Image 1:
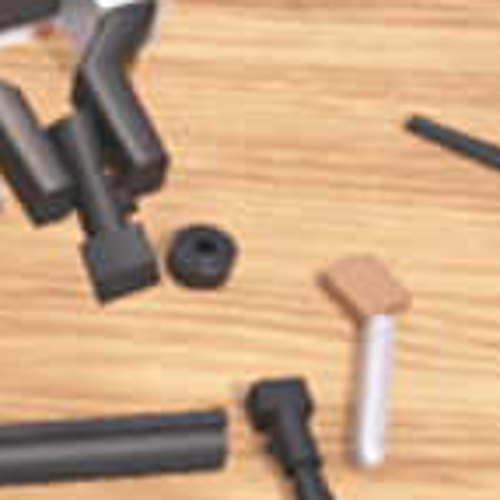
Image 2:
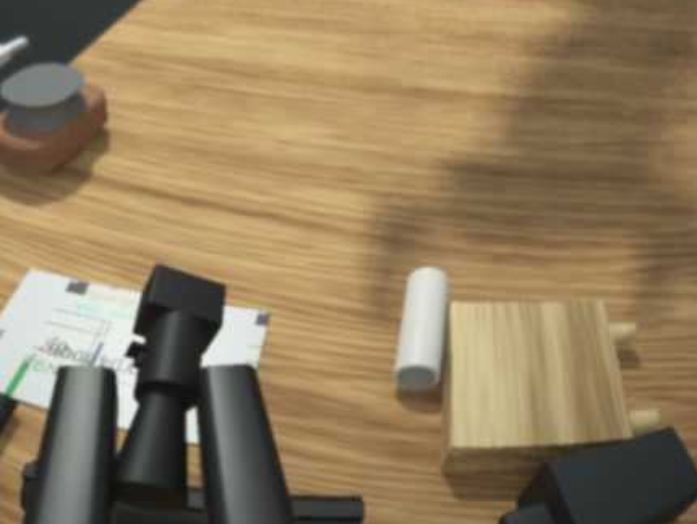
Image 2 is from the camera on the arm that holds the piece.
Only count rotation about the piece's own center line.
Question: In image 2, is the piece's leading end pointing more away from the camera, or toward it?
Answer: away
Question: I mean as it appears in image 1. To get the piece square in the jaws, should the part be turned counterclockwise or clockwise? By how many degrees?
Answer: clockwise, 19 degrees
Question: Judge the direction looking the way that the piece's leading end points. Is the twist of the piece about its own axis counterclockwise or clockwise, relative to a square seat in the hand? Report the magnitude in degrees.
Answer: clockwise, 19 degrees
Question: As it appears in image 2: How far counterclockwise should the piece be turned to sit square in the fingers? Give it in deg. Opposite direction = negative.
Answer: 19
